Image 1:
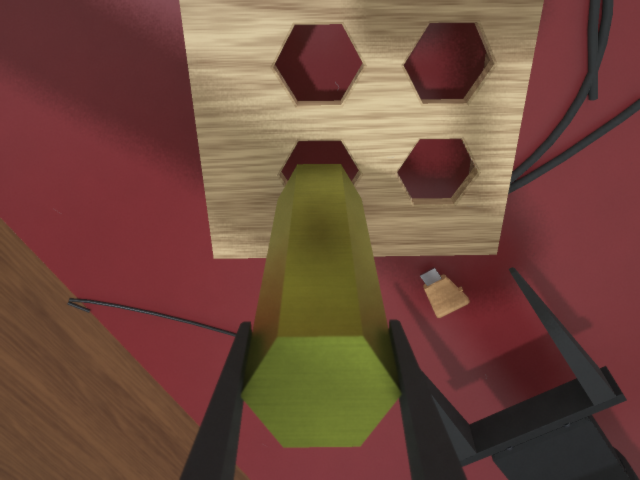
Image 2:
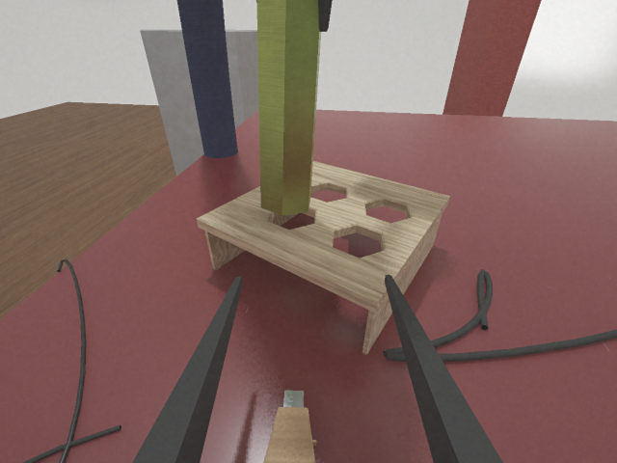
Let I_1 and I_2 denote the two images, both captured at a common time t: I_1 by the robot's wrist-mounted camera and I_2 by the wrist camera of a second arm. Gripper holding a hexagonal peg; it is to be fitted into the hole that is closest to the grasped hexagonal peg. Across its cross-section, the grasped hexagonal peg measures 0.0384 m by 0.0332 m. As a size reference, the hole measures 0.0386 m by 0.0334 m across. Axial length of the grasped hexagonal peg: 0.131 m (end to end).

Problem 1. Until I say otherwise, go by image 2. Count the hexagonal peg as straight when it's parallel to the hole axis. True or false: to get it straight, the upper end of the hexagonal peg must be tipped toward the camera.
True
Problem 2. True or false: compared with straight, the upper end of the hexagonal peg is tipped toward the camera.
False
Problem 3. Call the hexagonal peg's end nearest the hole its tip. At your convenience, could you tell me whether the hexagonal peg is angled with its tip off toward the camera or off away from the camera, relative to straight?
Toward
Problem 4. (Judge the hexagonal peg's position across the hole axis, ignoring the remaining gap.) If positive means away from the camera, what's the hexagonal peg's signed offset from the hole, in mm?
-4.8 mm
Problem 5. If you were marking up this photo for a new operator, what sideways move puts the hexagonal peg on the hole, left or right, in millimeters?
Right, 4.4 mm
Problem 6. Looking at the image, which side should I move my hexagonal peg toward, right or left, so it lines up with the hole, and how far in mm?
Right, 4.4 mm
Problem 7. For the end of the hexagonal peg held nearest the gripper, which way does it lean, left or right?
right
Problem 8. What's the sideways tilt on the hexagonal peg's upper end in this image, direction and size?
Right, 3.5°
